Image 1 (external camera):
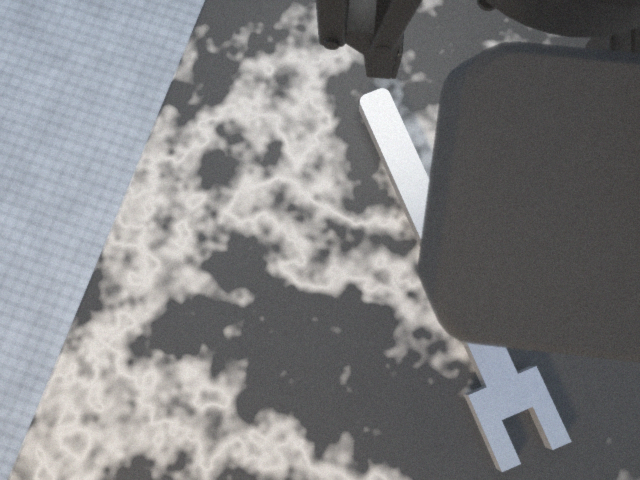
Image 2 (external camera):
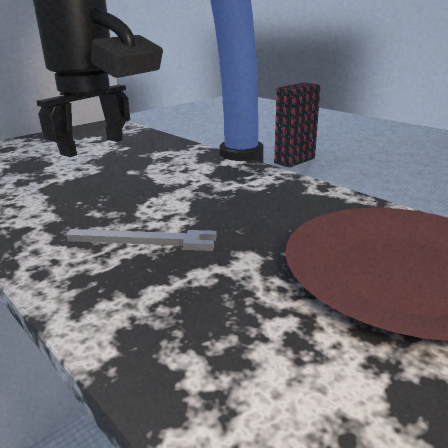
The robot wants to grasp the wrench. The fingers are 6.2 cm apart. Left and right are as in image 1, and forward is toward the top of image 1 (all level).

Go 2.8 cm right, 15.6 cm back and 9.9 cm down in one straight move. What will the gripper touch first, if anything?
Nothing
